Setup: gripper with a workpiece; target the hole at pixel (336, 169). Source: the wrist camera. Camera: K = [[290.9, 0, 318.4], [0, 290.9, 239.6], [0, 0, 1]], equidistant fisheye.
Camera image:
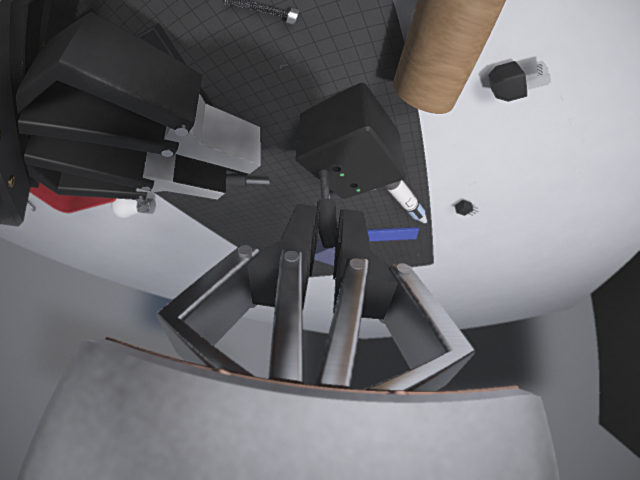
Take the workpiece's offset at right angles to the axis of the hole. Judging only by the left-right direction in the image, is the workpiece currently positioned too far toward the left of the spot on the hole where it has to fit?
Yes
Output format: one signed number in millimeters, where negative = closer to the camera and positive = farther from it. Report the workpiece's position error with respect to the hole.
-6
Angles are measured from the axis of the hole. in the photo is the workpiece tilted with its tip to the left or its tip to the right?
left
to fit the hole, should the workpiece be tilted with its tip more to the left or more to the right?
right
